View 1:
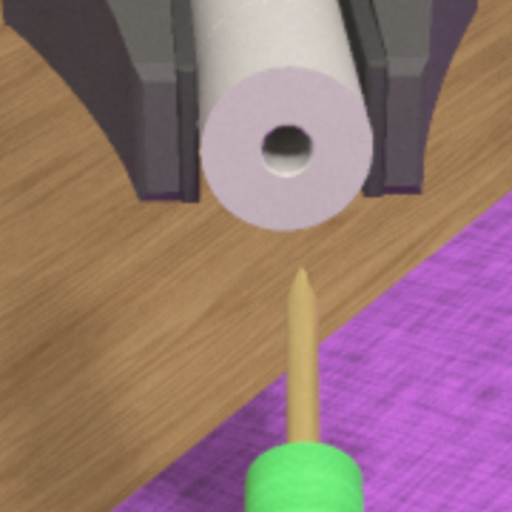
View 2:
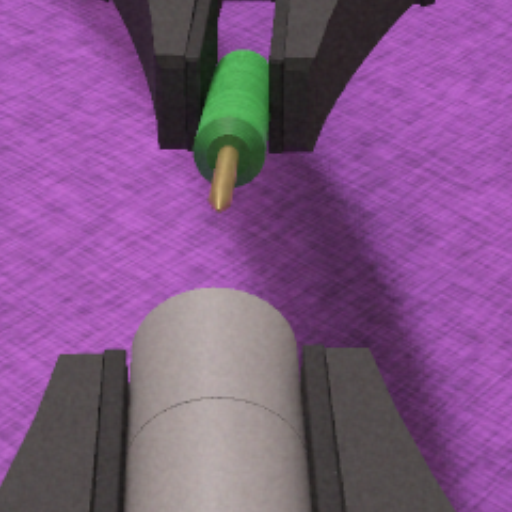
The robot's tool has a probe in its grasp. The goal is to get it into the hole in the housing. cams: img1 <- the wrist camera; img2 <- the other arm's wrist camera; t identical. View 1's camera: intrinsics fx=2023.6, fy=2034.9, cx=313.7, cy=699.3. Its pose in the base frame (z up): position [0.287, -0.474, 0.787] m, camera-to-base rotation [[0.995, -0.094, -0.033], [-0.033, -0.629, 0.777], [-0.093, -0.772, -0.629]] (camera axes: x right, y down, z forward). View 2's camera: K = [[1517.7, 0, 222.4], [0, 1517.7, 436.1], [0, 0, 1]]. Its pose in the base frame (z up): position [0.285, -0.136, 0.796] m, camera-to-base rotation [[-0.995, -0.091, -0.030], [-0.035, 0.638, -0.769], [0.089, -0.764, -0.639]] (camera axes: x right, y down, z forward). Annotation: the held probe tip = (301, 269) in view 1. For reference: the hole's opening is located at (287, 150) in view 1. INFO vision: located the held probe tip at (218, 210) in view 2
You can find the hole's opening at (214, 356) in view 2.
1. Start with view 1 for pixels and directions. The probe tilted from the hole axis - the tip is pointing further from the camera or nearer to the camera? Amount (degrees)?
13.3° nearer

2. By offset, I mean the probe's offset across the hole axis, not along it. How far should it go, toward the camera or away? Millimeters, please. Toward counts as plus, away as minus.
-1.2 mm

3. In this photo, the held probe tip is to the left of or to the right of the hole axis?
Left

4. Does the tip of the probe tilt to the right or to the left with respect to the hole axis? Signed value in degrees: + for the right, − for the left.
6.2

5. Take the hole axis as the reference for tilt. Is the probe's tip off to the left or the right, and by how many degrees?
The right, 6.2°
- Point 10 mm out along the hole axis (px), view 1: (294, 191)
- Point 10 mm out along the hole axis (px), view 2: (213, 305)
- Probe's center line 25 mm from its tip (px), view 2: (228, 157)
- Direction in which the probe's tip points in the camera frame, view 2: [-0.05, 0.43, -0.90]
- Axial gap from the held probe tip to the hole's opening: 29.0 mm
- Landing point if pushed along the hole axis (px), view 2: (222, 349)
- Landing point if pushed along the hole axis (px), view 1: (279, 141)

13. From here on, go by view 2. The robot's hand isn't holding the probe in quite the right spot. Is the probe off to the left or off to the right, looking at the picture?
It's off to the right.

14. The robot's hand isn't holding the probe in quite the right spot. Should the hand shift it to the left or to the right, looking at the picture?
It should shift it to the left.
